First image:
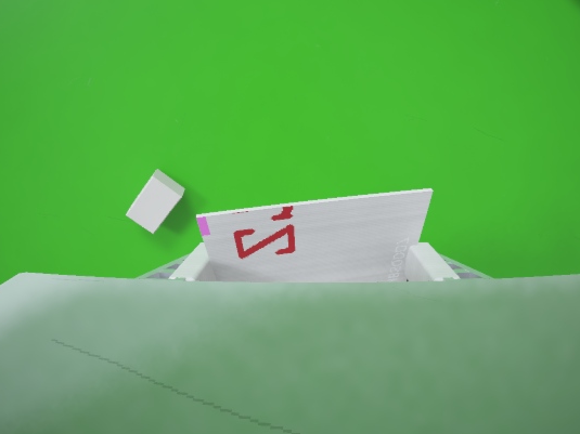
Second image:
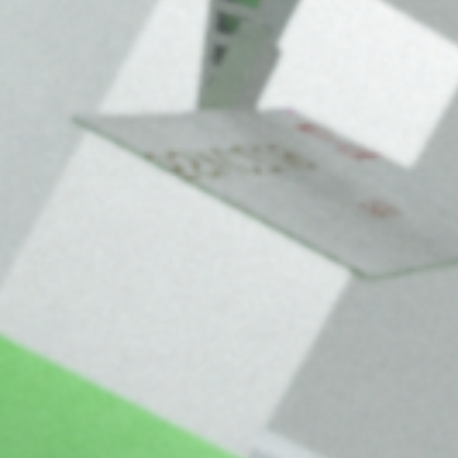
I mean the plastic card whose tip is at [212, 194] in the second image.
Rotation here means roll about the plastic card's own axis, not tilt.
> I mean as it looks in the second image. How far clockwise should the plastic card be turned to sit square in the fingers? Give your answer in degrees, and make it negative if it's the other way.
-10

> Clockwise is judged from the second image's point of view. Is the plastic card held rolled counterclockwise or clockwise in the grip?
Clockwise

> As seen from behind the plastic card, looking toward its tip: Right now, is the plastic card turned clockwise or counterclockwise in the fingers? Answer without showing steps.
Counterclockwise

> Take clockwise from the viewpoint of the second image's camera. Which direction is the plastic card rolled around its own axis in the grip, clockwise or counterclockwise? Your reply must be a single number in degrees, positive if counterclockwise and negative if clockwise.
-10
